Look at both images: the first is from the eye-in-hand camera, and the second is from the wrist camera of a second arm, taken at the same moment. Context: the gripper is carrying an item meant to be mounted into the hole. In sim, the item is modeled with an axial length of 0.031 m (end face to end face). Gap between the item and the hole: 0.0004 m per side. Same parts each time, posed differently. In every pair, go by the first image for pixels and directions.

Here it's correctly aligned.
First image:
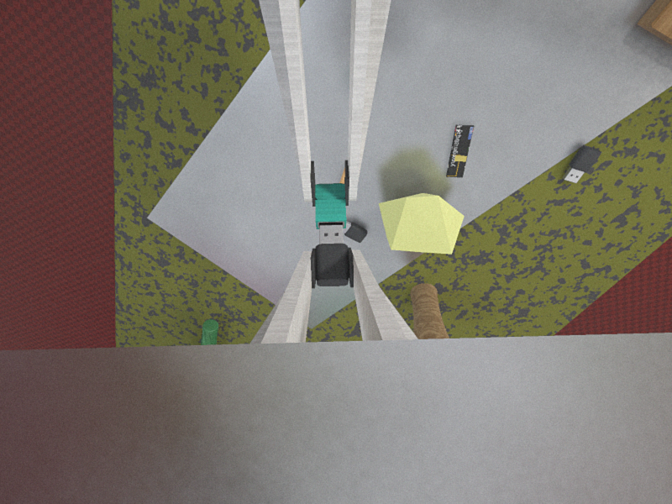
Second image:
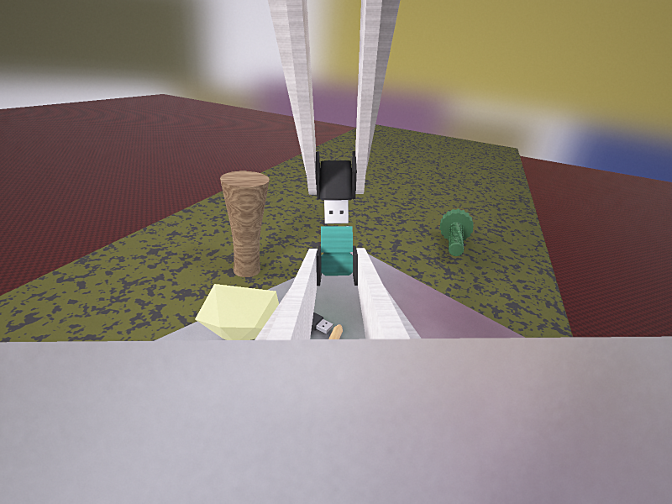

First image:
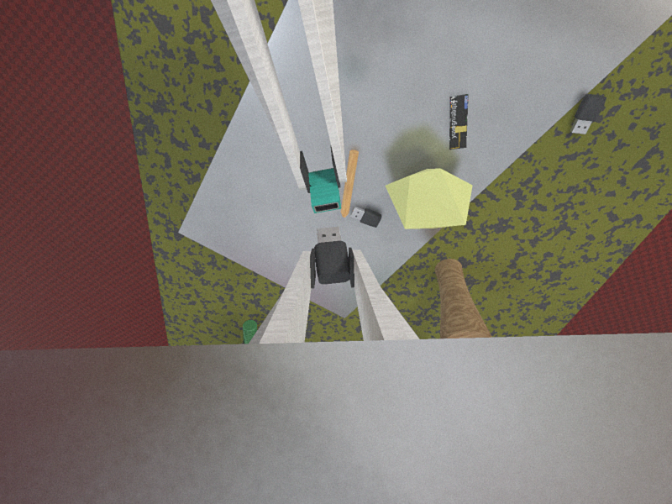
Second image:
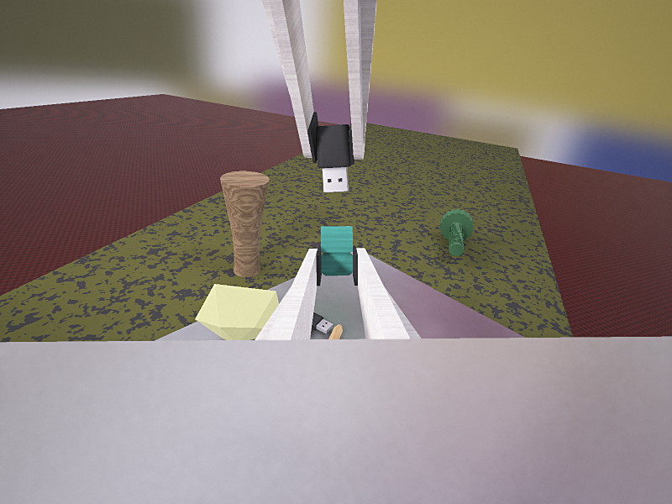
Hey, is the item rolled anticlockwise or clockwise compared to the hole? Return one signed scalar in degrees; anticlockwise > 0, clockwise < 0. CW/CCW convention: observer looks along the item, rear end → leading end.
-9

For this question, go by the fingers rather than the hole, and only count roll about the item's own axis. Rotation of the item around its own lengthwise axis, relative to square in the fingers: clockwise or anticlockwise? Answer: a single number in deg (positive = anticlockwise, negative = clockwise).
1

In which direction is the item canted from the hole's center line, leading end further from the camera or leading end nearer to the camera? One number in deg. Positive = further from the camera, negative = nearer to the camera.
12

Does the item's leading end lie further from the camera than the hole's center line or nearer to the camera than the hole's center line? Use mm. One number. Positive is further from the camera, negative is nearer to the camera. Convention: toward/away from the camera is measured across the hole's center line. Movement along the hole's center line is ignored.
-4

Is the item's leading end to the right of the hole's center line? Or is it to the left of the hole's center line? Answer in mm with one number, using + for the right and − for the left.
-1

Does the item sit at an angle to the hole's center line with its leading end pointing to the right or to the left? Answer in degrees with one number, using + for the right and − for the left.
-1

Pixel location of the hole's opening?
(326, 207)

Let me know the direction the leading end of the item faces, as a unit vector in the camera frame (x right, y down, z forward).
[-0.10, -0.76, 0.64]

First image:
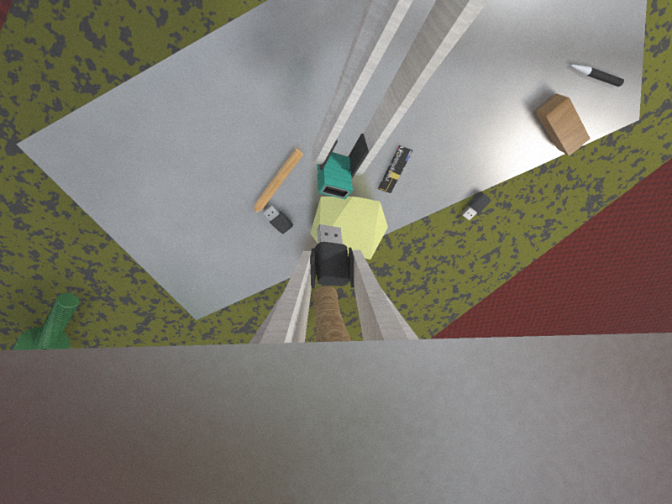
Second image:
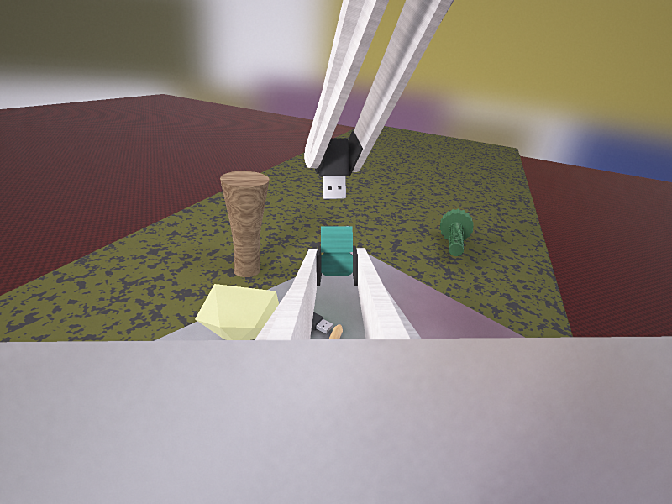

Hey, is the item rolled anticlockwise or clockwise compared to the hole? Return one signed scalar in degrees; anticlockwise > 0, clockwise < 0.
4

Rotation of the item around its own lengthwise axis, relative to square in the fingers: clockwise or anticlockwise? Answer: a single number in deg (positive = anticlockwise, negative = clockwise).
-22

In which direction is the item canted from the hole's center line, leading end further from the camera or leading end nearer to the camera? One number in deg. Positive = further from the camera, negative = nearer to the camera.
2

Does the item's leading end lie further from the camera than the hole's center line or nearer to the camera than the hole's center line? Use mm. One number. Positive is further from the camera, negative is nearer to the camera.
11

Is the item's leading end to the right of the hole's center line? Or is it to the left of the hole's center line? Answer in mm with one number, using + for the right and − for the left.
-5

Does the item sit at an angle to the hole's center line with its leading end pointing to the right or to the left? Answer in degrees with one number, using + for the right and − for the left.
-2

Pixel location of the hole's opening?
(335, 191)

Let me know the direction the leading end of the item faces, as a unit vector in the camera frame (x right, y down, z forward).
[-0.08, -0.85, 0.52]

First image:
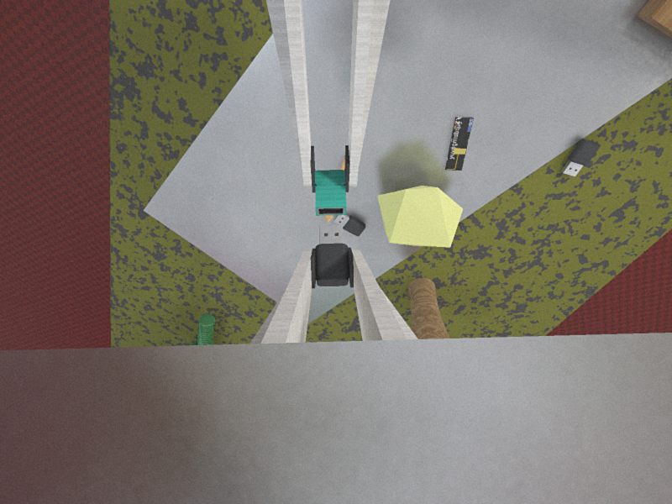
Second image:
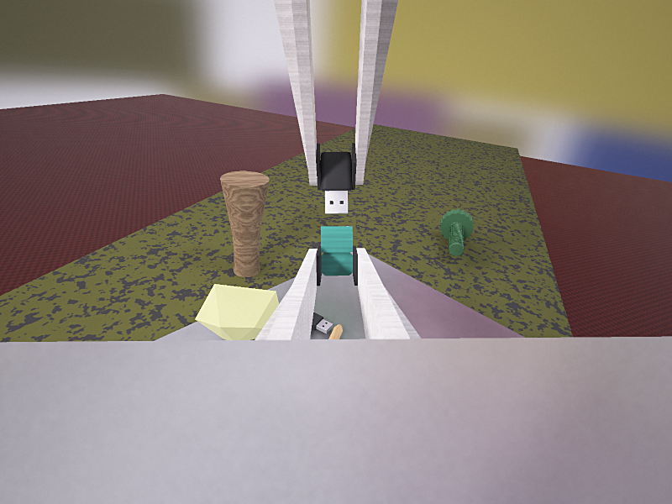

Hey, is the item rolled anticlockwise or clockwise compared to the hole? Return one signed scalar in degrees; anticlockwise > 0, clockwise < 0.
1

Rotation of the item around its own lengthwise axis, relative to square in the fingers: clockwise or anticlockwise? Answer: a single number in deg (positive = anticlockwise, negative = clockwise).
0

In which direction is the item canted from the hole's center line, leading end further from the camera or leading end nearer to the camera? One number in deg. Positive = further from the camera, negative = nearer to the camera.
0

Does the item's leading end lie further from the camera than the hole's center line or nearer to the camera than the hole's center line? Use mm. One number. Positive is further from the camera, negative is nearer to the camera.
5

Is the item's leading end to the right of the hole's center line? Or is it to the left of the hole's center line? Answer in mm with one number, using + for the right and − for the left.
0

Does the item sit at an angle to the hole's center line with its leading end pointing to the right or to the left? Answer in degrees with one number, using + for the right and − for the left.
0

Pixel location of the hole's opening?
(330, 211)

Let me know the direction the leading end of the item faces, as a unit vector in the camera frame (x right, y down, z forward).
[-0.02, -0.89, 0.46]

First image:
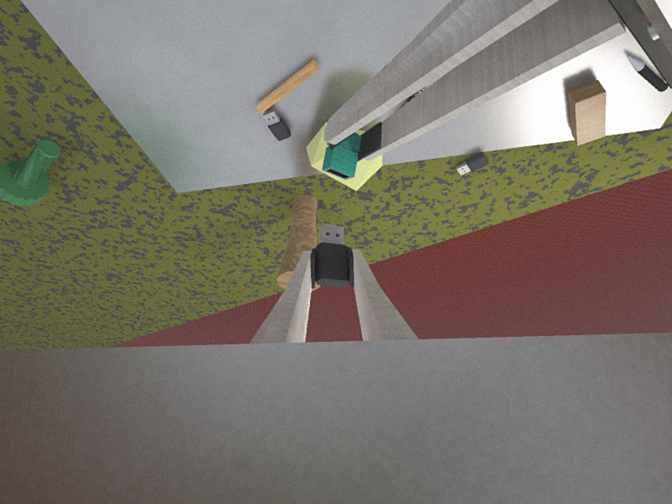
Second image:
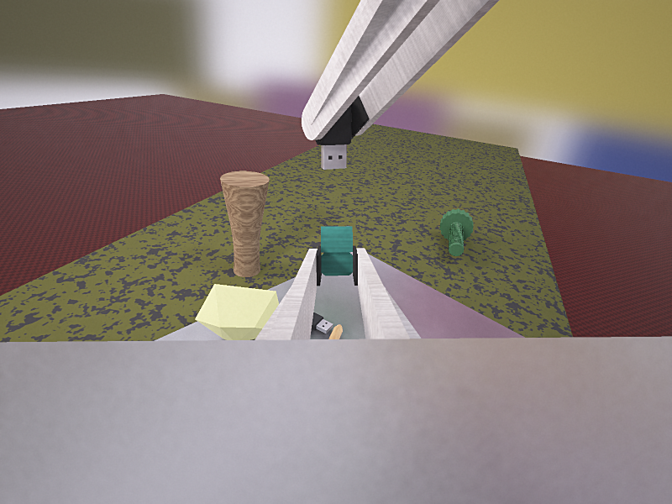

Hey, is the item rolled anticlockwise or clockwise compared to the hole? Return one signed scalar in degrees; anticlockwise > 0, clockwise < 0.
17

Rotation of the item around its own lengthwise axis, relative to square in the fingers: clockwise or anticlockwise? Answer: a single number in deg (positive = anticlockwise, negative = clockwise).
-18

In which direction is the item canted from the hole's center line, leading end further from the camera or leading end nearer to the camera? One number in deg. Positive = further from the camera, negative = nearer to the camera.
20

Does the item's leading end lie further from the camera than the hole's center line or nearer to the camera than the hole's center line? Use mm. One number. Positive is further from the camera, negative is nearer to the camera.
0

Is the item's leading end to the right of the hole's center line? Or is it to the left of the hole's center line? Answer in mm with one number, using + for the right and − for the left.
2

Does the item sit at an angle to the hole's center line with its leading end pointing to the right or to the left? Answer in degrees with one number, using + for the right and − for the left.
-10

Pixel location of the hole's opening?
(338, 173)

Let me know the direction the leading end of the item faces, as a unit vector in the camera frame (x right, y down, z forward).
[-0.02, -0.89, 0.46]
